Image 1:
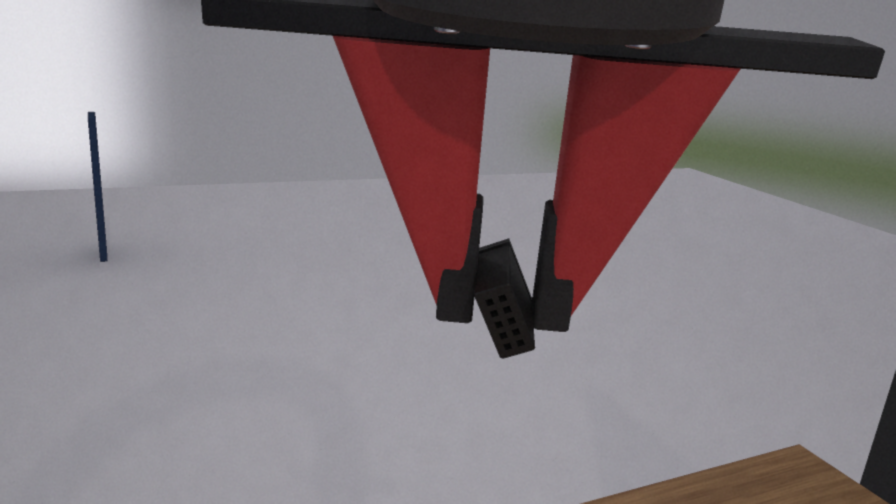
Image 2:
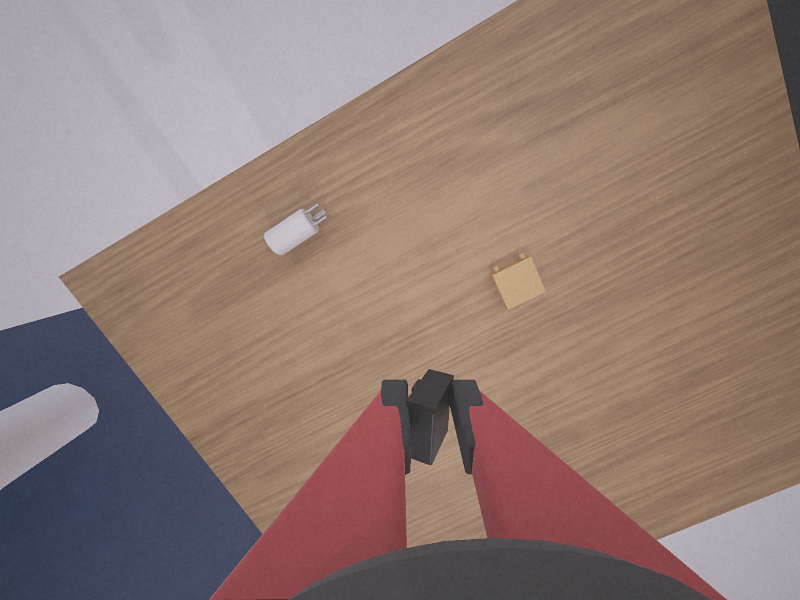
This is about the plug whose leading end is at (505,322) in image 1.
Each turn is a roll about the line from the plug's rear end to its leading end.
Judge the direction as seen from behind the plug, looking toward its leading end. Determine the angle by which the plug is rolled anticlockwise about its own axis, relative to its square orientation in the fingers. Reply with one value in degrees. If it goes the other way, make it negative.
-25
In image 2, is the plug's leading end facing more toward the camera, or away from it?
Away
